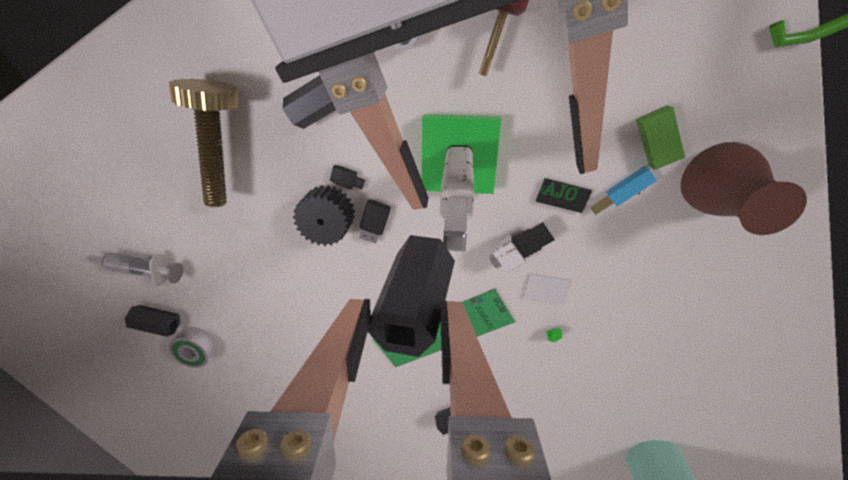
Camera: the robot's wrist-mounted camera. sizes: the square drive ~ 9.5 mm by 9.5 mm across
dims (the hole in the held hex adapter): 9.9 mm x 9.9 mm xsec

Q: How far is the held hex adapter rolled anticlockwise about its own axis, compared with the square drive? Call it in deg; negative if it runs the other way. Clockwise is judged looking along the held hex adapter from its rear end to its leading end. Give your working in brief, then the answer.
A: Across its leading end, its midline runs from [399, 252] to [453, 259]
Matched to the square drive, that would run from [399, 252] to [453, 260]
So it's rolled about 0°
So: 0
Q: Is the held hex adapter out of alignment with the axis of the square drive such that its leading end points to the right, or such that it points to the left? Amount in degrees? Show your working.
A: Leading end at [425, 256]
30 mm back along its center line: [406, 316]
If it were straight, that would be at [417, 304]
The difference has a component of 10.7 px to the left
At about 3.11 px/mm, that's 10.7 / 3.11 = 3.4 mm
Its rear end leans asin(3.4 / 30) = 7° that way, so its leading end points to the right
So: right, 7 deg
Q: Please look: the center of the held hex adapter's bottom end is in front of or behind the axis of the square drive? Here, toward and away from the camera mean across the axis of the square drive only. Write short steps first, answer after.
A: Leading end at [425, 256], square drive at [454, 243]
Gap along the axis ≈ 10.9 mm
Pushed straight on, it lands at [428, 242]
Its miss has a component of 2.3 px away from the viewer
Scale that way ≈ 2.16 px/mm
Offset = 2.3 / 2.16 = 1.1 mm
So: behind
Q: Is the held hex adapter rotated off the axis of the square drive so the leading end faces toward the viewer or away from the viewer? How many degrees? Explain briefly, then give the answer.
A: Leading end at [425, 256]
30 mm back along its center line: [406, 316]
If it were straight, that would be at [417, 304]
The difference has a component of 14.3 px away from the viewer
At about 2.46 px/mm, that's 14.3 / 2.46 = 5.8 mm
Its rear end leans asin(5.8 / 30) = 11° that way, so its leading end points toward the viewer
So: toward, 11 deg
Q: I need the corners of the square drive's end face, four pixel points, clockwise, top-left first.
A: [445, 234], [464, 235], [463, 252], [444, 251]
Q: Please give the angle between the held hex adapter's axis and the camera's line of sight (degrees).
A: 43 deg
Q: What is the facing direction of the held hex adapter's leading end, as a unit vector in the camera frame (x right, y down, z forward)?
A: [0.22, -0.62, 0.75]
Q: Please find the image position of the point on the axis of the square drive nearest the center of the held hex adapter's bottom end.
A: [453, 257]
